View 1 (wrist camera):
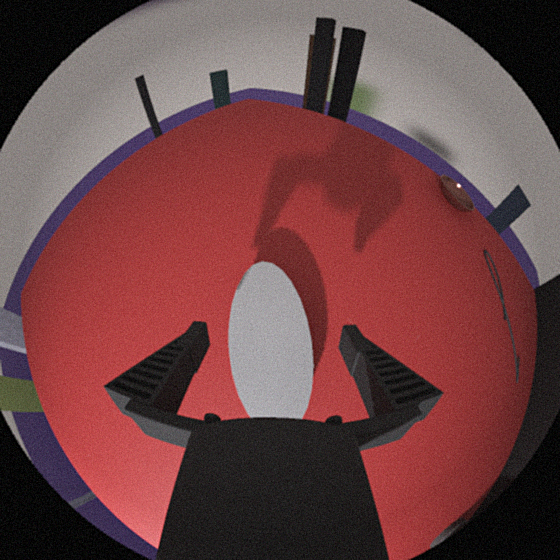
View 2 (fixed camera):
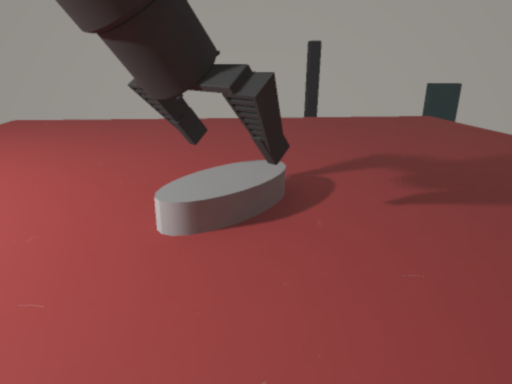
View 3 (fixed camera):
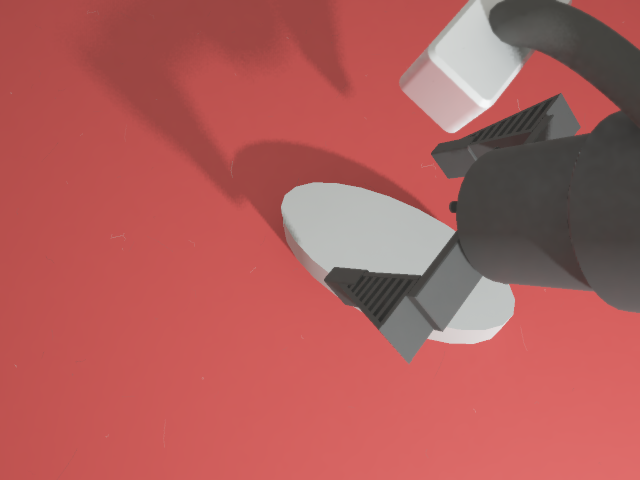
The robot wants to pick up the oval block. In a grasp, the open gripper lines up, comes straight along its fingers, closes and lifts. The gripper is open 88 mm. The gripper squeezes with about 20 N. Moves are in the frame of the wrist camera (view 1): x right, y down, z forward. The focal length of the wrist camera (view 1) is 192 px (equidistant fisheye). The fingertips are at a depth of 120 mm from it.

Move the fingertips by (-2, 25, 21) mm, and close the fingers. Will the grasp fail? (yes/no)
no
